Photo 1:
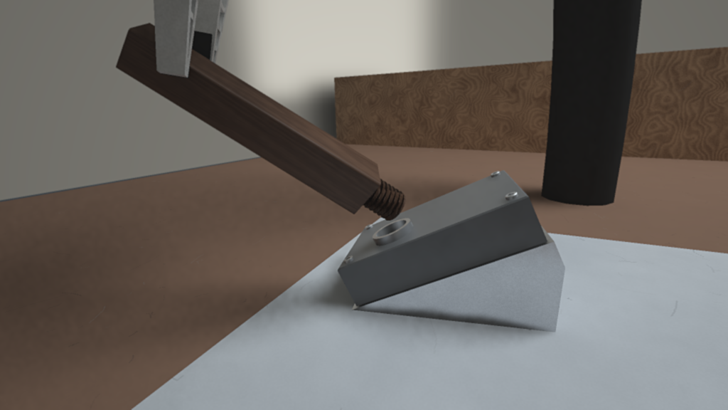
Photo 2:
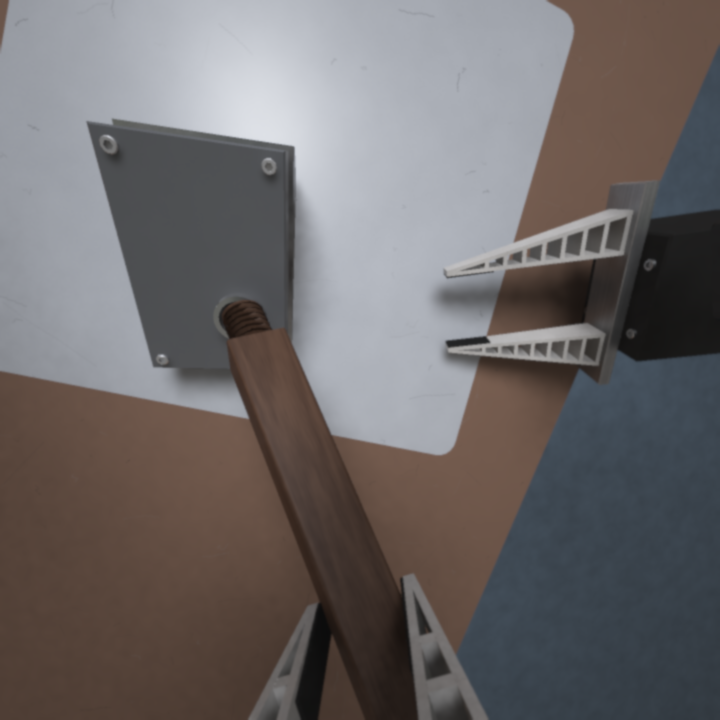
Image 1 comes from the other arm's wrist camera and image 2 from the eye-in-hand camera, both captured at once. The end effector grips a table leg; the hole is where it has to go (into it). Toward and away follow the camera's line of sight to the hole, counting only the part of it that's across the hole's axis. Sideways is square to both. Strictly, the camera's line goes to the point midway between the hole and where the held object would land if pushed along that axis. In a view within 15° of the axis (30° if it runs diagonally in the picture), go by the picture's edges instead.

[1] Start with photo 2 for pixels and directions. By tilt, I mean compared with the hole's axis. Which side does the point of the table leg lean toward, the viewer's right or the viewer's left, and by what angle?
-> The viewer's left, 31°

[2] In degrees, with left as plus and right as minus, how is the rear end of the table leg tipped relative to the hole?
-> -31°

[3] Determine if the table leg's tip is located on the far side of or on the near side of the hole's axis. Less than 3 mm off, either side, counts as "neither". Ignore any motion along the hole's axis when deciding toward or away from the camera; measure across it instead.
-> Near side

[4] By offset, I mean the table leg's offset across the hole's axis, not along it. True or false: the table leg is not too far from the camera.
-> True

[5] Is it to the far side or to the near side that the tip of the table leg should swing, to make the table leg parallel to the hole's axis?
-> Far side

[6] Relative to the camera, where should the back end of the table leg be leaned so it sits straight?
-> Toward the camera
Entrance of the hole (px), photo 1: (391, 228)
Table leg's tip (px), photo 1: (395, 207)
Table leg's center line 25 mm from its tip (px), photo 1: (354, 181)
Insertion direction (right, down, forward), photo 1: [0.45, 0.88, 0.15]
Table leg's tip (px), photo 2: (242, 313)
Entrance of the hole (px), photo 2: (240, 320)
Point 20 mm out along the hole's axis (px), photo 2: (230, 343)
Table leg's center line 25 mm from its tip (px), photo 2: (263, 364)
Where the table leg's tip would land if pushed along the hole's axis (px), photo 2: (246, 303)
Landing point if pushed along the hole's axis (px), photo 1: (404, 224)

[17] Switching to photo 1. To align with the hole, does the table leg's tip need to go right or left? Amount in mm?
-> 6.7 mm left
